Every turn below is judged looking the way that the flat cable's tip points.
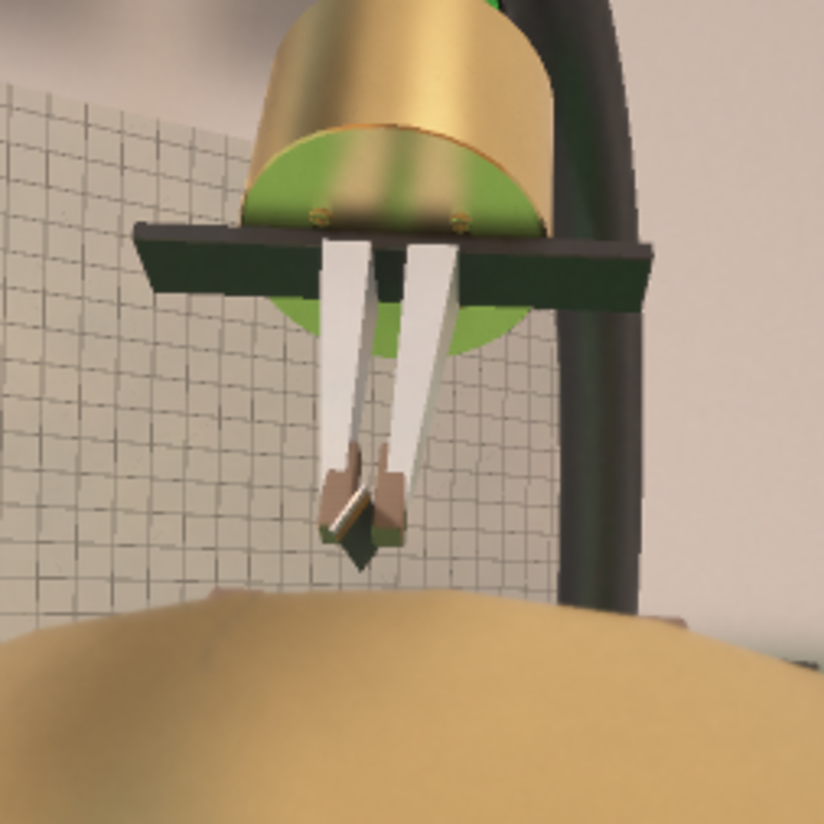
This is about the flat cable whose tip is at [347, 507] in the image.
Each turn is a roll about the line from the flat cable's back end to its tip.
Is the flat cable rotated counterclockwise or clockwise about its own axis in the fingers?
counterclockwise
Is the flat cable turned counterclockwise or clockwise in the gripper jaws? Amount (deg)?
32° counterclockwise
